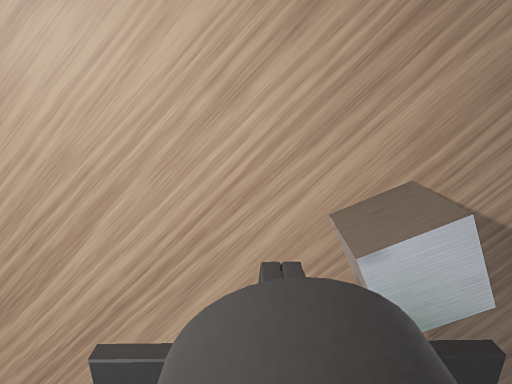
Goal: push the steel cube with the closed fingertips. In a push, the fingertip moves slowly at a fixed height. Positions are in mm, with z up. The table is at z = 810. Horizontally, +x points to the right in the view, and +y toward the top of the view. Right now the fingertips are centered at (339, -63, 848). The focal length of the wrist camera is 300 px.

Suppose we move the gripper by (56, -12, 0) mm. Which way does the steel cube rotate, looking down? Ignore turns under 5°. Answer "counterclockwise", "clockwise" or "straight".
counterclockwise

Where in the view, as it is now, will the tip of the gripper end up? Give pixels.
(408, 299)

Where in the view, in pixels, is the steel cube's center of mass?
(401, 255)

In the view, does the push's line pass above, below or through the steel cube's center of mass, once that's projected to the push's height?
Below it

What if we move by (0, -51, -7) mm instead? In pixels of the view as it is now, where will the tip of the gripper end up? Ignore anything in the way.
(276, 355)
